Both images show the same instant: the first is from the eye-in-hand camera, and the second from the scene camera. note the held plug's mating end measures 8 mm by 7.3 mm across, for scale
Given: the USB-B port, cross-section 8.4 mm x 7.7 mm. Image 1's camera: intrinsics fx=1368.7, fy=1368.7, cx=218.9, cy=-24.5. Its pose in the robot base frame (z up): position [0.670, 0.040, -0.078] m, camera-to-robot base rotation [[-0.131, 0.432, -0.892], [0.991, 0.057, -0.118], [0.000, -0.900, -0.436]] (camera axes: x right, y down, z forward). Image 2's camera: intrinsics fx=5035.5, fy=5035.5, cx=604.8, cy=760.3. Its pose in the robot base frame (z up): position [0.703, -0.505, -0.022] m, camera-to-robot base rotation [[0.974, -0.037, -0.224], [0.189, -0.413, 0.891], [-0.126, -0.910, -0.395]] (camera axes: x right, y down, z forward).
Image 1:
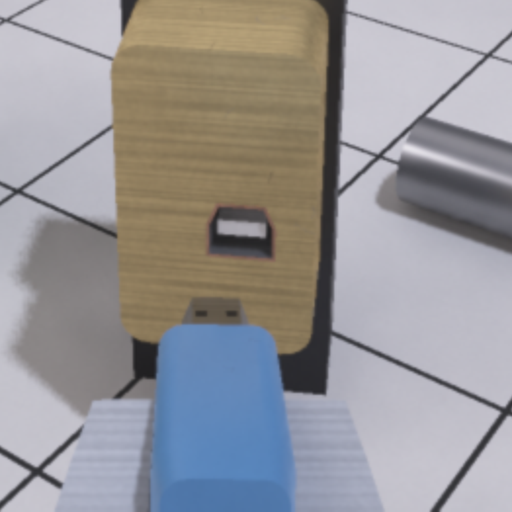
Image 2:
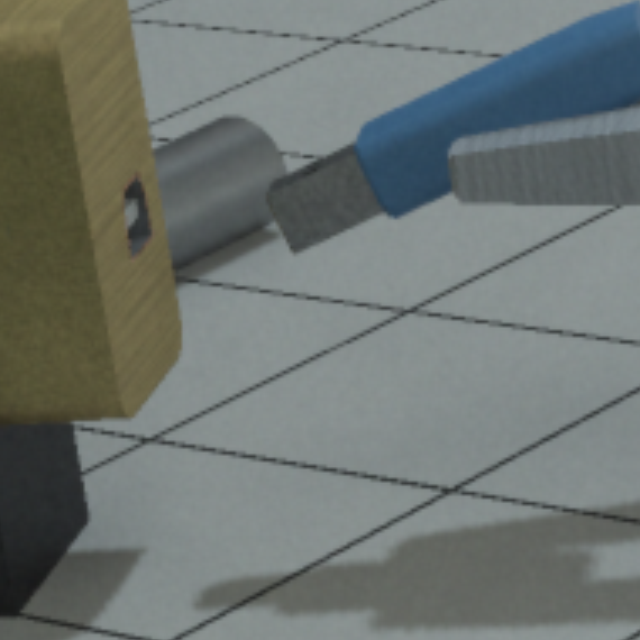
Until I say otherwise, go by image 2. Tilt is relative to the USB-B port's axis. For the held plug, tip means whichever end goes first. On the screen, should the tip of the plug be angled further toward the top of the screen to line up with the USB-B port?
Yes
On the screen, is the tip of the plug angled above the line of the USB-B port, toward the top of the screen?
No
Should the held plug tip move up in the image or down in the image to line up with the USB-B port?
up
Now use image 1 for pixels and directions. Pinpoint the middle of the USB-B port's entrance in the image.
(240, 232)
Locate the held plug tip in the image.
(215, 326)
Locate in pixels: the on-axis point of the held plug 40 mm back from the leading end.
(222, 487)
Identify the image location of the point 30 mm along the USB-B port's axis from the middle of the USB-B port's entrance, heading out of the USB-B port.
(209, 393)
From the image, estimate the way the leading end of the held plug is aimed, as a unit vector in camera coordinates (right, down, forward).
[-0.02, -0.11, 0.99]
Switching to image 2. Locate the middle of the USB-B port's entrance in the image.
(136, 215)
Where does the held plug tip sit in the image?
(282, 217)
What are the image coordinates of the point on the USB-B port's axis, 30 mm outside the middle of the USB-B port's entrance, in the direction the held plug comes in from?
(389, 198)
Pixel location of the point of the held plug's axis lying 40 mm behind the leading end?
(597, 67)
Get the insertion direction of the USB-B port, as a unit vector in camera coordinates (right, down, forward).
[-0.97, 0.04, 0.22]
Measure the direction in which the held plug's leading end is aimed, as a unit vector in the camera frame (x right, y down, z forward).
[-0.89, 0.40, 0.21]
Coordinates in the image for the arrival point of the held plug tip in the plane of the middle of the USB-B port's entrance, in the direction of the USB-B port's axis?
(135, 226)
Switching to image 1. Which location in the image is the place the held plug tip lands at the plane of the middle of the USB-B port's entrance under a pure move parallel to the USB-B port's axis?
(232, 238)
